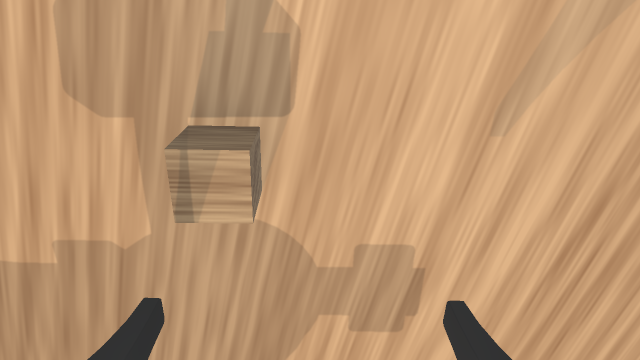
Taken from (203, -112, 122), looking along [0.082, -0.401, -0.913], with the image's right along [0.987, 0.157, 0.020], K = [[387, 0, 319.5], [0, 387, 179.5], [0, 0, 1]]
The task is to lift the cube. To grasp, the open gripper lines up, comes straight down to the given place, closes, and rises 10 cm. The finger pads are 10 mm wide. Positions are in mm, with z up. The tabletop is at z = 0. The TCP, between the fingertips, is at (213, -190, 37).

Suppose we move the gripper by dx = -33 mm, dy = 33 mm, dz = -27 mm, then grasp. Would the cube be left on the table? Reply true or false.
false

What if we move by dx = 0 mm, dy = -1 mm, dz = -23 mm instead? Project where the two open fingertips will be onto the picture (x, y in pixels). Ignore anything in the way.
(187, 261) and (422, 264)

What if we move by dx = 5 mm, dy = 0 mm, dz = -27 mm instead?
(205, 255) and (435, 258)
